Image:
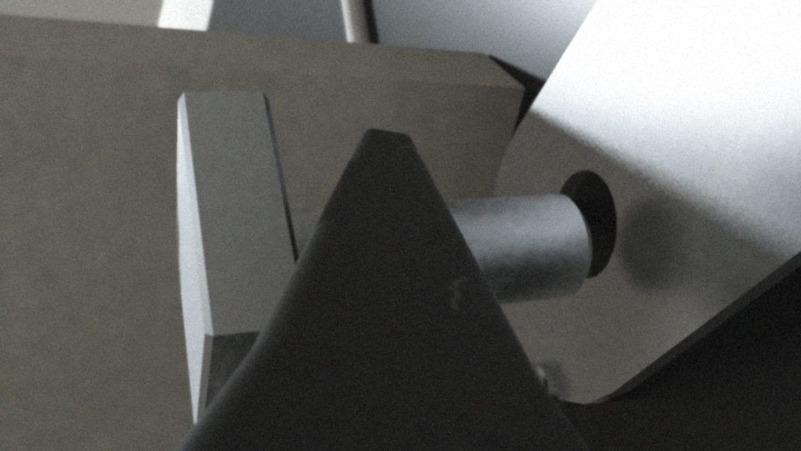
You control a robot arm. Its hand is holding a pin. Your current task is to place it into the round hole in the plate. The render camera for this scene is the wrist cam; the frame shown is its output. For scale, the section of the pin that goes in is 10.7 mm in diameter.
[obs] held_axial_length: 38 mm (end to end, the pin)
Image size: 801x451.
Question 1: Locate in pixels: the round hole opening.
(583, 224)
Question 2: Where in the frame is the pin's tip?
(568, 245)
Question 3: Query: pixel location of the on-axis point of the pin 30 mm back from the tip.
(278, 268)
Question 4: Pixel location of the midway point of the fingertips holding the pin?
(368, 224)
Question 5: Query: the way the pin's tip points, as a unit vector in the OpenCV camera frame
[0.94, -0.06, 0.33]
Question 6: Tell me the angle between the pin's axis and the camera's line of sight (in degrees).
59 degrees
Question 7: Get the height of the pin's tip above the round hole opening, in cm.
0.47 cm
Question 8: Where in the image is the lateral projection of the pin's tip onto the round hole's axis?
(546, 224)
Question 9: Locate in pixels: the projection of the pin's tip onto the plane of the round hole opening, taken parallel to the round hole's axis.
(607, 244)
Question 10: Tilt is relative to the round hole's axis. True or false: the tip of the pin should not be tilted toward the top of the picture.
True
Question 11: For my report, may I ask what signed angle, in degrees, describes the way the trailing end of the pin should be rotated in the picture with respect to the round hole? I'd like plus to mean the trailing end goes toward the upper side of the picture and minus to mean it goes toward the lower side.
+3°
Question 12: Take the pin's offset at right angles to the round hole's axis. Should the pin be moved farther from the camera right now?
Yes
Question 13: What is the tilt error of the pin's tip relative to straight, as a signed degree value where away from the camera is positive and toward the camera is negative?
-2°
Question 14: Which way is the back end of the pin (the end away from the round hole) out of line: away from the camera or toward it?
Away from the camera
